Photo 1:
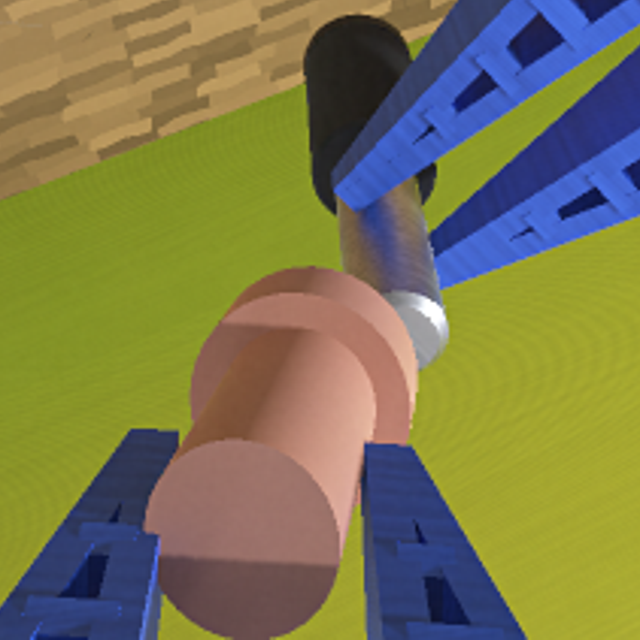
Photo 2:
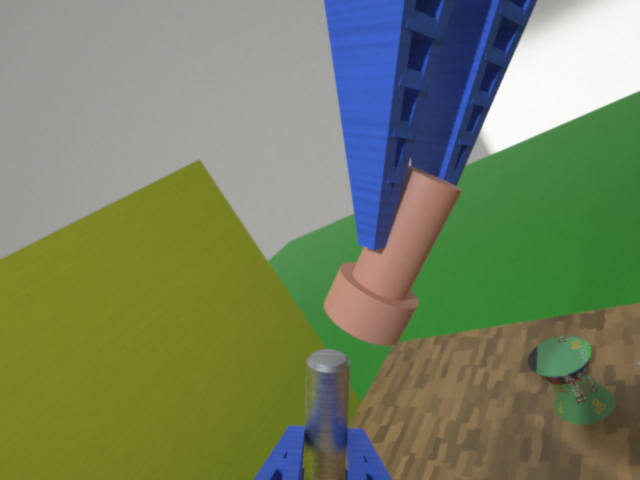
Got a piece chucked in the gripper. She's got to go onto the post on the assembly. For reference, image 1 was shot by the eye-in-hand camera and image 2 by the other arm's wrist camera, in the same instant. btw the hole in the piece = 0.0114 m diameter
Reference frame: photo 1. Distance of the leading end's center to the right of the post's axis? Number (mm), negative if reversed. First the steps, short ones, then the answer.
Leading end at (313, 368), post at (399, 340)
Gap along the axis ≈ 8.0 mm
Pushed straight on, it lands at (311, 321)
Its miss has a component of 85.5 px left
Scale that way ≈ 9.14 px/mm
Offset = 85.5 / 9.14 = 9.4 mm
=> -9.4

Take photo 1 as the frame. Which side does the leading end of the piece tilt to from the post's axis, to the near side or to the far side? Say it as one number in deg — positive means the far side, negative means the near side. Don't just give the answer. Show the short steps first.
Leading end at (313, 368)
30 mm back along its center line: (264, 484)
If it were straight, that would be at (325, 601)
The difference has a component of 101.3 px to the near side
At about 9.78 px/mm, that's 101.3 / 9.78 = 10.4 mm
Its tail end leans asin(10.4 / 30) = 20° that way, so its leading end points to the far side
=> 20

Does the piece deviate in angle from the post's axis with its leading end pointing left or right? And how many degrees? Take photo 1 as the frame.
Right, 8°

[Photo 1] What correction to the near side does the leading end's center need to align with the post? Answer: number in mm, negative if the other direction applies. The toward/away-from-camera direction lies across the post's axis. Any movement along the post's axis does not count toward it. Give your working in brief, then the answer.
Photo 1: leading end at (313, 368), post at (399, 340)
Photo 2: leading end at (361, 320), post at (328, 357)
Let g be the gap along the axis, d the offset away from photo 1's camera, and s the offset to the right in photo 1
s ≈ -9.4 mm
In photo 1 it looks 1.7 mm out along the axis: 0.59 g + 0.8 d + 0.04 s = 1.7
In photo 2 it looks 9.7 mm out along the axis: 0.89 g + 0.27 d - 0.37 s = 9.7
Solving: g = 8.0 mm, d = -3.3 mm
=> -3.3
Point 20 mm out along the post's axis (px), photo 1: (419, 469)
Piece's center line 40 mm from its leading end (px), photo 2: (431, 178)
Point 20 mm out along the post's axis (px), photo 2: (331, 281)
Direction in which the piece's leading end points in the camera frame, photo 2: [-0.38, 0.88, 0.30]
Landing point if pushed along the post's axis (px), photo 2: (360, 348)

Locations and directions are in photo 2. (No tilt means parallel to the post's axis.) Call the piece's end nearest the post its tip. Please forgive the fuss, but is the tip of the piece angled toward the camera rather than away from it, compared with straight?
No

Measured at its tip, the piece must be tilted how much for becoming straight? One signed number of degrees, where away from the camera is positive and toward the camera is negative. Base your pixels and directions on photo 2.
-5°
